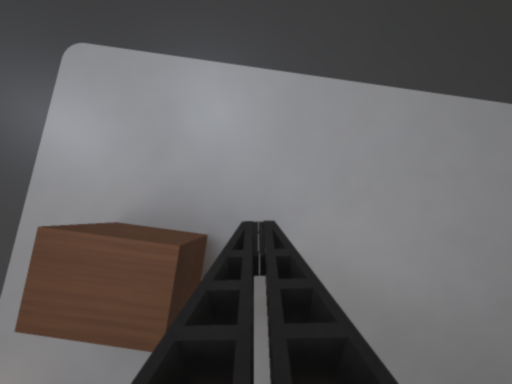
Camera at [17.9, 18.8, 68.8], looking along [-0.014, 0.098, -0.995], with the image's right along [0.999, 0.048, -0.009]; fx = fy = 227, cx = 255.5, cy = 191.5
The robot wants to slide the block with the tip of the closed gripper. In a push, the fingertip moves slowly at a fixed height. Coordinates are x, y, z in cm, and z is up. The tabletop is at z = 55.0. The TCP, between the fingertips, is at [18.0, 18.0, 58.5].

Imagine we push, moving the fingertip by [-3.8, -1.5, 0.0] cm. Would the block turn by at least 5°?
No
